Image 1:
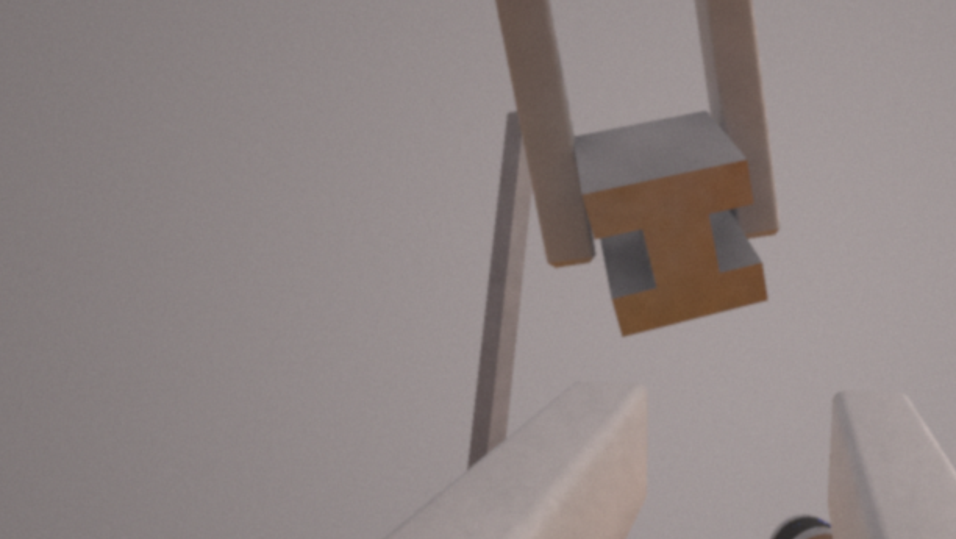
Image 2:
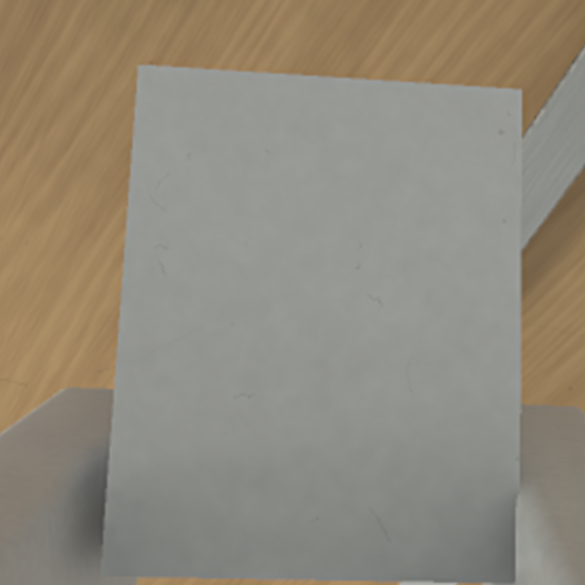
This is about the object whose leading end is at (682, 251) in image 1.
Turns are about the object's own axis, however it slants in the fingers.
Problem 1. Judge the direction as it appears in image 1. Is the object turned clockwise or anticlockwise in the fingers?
anticlockwise
